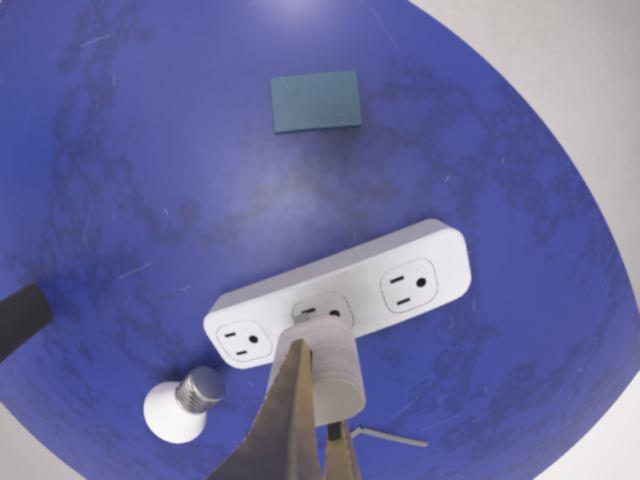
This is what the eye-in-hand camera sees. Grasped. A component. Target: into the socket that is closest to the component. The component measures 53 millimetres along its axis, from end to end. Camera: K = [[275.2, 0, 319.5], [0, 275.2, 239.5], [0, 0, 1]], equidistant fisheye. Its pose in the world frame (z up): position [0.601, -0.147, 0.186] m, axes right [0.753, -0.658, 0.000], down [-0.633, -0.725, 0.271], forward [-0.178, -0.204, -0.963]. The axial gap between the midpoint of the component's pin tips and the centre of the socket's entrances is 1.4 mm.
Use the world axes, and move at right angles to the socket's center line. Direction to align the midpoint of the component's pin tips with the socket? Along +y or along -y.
-y
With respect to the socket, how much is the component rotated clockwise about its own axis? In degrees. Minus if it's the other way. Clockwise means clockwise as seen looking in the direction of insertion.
-2
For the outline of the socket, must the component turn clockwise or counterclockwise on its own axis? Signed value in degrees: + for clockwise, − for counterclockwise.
2
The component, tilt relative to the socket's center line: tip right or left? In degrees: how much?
0 deg
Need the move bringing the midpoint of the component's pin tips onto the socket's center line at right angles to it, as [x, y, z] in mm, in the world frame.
[3.2, -1.3, 0.0]
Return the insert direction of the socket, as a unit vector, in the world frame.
[0.00, 0.00, -1.00]
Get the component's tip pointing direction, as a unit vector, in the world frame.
[0.00, 0.00, -1.00]
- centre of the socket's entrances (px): [323, 318]
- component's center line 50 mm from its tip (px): [314, 400]
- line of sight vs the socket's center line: 32 deg
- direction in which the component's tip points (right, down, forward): [0.00, -0.27, 0.96]
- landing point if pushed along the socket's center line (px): [316, 320]
